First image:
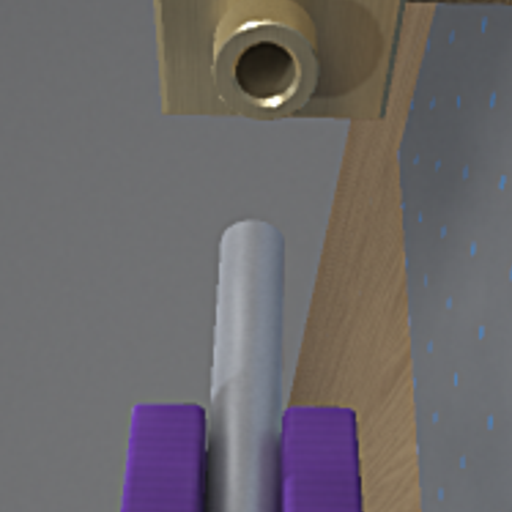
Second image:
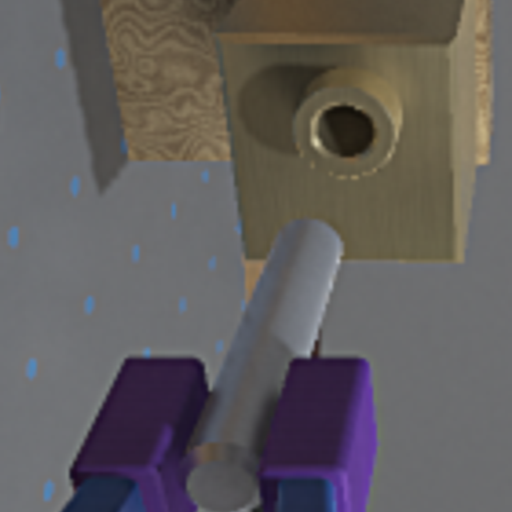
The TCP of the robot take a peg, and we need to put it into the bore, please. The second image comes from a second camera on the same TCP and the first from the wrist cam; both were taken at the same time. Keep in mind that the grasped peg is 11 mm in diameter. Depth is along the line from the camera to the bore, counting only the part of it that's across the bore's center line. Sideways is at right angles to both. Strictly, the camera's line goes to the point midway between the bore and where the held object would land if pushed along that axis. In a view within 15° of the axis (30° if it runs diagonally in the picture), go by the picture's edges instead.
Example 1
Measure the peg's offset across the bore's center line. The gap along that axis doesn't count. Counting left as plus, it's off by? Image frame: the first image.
2 mm
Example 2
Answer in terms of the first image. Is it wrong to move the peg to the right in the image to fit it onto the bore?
No
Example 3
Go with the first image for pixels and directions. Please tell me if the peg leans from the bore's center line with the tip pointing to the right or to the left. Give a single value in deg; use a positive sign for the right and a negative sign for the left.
1.4
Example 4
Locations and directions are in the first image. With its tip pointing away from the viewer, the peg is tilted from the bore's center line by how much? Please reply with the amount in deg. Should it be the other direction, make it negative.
-2.8
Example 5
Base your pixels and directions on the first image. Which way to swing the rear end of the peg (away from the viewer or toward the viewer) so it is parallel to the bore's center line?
toward
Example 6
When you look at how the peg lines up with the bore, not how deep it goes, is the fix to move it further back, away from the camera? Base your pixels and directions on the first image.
No
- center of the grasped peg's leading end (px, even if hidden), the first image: (253, 237)
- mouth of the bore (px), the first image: (265, 74)
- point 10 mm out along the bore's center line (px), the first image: (265, 106)
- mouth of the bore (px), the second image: (344, 133)
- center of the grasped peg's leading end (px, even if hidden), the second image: (310, 242)
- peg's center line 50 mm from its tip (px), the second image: (235, 446)
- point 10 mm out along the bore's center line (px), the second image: (335, 156)
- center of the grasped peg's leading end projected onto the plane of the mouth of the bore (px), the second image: (353, 125)
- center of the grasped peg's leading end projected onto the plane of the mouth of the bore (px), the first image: (254, 83)
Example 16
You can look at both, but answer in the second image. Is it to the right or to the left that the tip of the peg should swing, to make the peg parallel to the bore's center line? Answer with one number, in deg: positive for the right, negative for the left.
0.2
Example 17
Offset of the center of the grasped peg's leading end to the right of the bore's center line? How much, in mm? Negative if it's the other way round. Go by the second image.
1
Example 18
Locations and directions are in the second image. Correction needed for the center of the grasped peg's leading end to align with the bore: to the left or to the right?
left
